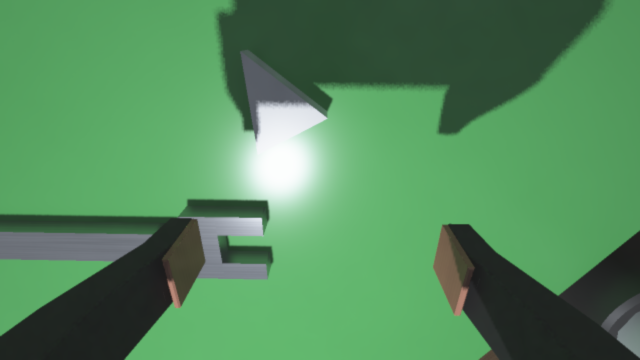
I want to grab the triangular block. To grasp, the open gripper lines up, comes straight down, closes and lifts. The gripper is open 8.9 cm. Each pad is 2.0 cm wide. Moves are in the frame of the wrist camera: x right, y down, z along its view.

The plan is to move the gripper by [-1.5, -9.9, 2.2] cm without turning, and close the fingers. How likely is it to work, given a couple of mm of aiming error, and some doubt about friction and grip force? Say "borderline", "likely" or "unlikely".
unlikely

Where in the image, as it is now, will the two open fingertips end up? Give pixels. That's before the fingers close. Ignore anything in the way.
[187, 12] and [383, 13]

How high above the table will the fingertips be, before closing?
0.9 cm

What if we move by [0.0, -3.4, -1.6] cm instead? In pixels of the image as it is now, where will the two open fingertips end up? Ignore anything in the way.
[183, 146] and [455, 151]

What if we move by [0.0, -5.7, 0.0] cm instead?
[202, 91] and [436, 94]

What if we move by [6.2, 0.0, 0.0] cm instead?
[364, 240] and [602, 246]
